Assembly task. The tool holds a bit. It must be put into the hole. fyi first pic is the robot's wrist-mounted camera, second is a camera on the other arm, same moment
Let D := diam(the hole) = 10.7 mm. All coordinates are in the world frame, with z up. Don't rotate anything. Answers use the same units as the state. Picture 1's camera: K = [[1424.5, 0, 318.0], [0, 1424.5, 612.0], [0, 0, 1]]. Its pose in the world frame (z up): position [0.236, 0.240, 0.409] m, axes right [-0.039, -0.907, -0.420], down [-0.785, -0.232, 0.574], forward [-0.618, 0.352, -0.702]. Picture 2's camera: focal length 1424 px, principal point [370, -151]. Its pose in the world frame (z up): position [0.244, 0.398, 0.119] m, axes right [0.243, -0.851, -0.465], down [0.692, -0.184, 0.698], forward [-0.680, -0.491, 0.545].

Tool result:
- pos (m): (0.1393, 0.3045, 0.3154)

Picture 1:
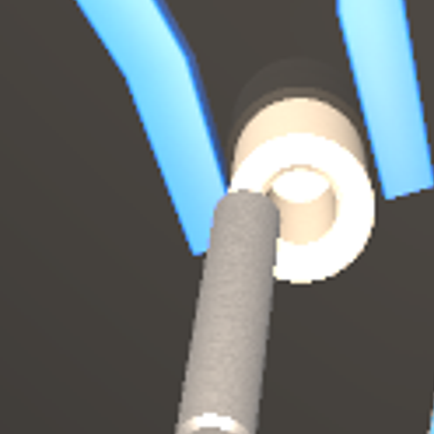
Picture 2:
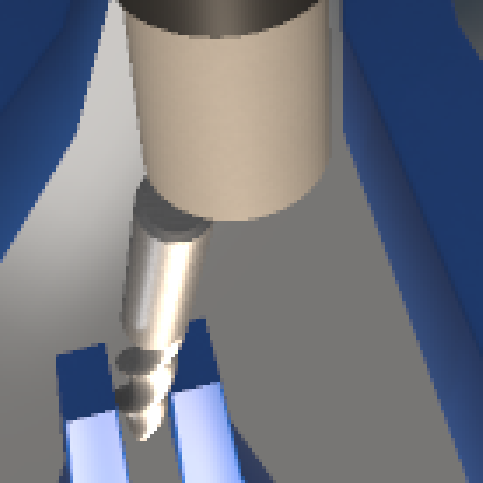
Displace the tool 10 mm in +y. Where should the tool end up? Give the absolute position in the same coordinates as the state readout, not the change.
(0.1393, 0.3145, 0.3154)

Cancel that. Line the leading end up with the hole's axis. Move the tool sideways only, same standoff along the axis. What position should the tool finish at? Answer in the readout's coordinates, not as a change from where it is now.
(0.1381, 0.2978, 0.3123)
